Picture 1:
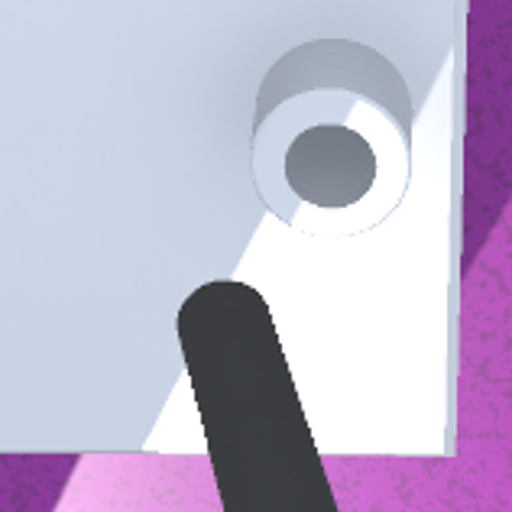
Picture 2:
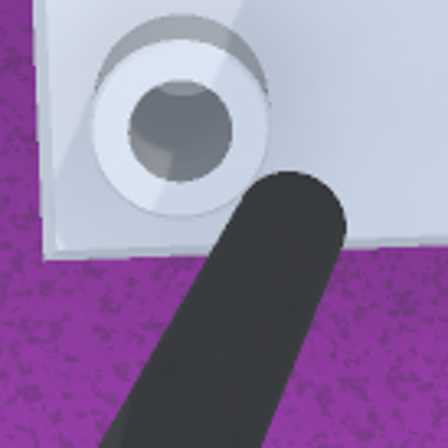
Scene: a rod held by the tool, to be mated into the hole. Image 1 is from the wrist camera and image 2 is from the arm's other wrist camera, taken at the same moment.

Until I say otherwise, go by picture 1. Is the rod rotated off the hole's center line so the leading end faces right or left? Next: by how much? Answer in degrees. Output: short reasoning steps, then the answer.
Leading end at [224, 322]
20 mm back along its center line: [259, 440]
If it were straight, that would be at [206, 454]
The difference has a component of 51.4 px right
At about 12.95 px/mm, that's 51.4 / 12.95 = 4.0 mm
Its tail end leans asin(4.0 / 20) = 12° that way, so its leading end points left
Answer: 12° left

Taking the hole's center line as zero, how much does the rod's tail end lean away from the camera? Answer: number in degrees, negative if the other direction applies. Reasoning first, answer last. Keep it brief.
Leading end at [224, 322]
20 mm back along its center line: [259, 440]
If it were straight, that would be at [206, 454]
The difference has a component of 16.4 px toward the camera
At about 10.71 px/mm, that's 16.4 / 10.71 = 1.5 mm
Its tail end leans asin(1.5 / 20) = 4° that way, so its leading end points away from the camera
Answer: -4
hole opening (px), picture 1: [330, 166]
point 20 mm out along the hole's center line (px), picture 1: [324, 269]
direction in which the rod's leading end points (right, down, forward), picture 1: [-0.21, -0.57, 0.80]
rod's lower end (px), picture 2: [291, 225]
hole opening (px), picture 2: [180, 131]
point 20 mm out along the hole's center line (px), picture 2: [178, 193]
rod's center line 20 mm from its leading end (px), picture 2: [239, 330]
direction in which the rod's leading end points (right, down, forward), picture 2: [0.13, -0.21, 0.97]
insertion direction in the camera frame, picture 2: [-0.07, -0.16, 0.99]
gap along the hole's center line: 29.6 mm
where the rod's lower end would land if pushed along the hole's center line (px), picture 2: [276, 128]
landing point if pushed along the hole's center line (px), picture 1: [245, 165]

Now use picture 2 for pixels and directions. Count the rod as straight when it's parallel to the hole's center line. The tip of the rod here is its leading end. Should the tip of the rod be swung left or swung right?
It should be swung left.

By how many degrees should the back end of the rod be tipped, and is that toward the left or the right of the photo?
12°, toward the right.

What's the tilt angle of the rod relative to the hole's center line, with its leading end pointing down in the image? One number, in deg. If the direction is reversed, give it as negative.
-3

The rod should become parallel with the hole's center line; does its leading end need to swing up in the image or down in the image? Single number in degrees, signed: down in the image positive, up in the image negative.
3
